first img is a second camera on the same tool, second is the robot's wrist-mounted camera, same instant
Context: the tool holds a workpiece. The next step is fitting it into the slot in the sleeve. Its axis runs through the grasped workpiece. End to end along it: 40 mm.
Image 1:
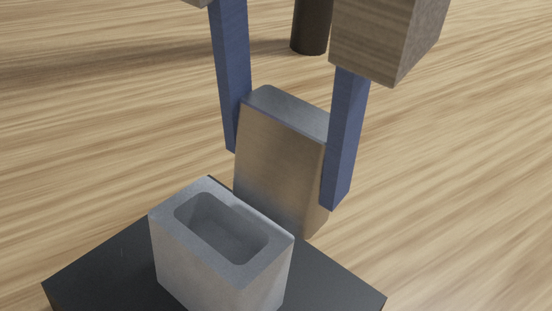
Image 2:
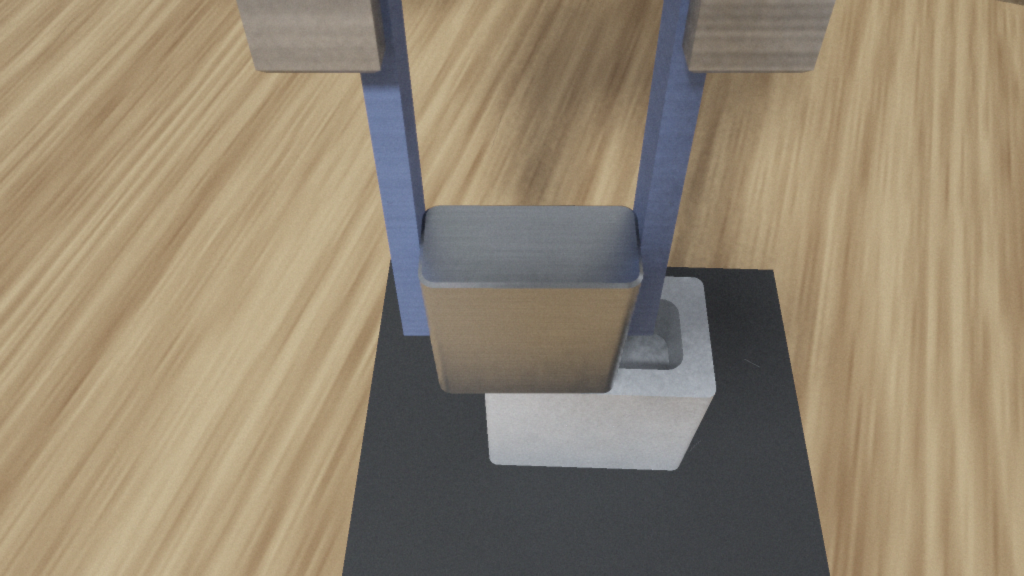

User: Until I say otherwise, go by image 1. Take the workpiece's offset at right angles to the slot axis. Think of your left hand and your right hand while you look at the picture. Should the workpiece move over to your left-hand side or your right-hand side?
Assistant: It should move over to the left-hand side.

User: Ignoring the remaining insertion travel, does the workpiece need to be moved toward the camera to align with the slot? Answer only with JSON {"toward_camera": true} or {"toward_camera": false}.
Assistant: {"toward_camera": true}

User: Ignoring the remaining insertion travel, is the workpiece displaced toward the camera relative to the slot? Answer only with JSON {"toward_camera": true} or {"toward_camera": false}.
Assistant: {"toward_camera": false}

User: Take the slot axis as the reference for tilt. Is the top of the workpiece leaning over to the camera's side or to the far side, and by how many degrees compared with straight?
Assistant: To the far side, 2 degrees.

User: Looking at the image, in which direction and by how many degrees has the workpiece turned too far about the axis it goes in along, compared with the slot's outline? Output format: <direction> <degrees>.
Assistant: counterclockwise 2

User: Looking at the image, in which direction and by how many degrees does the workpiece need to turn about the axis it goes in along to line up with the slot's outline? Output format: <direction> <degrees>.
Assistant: clockwise 2

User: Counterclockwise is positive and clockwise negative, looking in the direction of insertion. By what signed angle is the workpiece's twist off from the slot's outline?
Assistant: +2°
